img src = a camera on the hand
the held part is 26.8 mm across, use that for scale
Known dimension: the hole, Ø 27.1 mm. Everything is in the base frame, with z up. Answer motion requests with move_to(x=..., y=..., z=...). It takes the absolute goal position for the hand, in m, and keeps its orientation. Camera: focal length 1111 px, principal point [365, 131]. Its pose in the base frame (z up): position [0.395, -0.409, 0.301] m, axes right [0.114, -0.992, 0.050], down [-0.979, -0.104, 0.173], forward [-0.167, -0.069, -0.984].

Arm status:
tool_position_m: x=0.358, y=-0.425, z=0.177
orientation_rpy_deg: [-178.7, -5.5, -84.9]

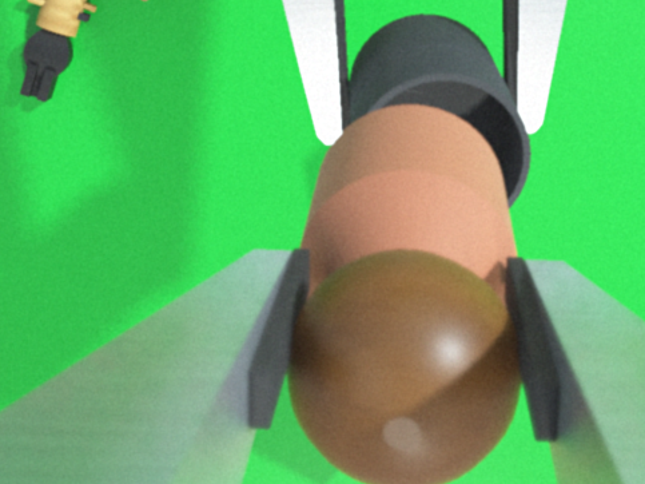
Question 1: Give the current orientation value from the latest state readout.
[-178.7, -5.5, -84.9]
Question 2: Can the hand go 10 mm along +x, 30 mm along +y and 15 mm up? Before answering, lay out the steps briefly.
Now at x=0.358, y=-0.425, z=0.177
Move by x=0.010, y=0.030, z=0.015
x: 0.358 + 0.010 = 0.368
y: -0.425 + 0.030 = -0.395
z: 0.177 + 0.015 = 0.192
Answer: move_to(x=0.368, y=-0.395, z=0.192)
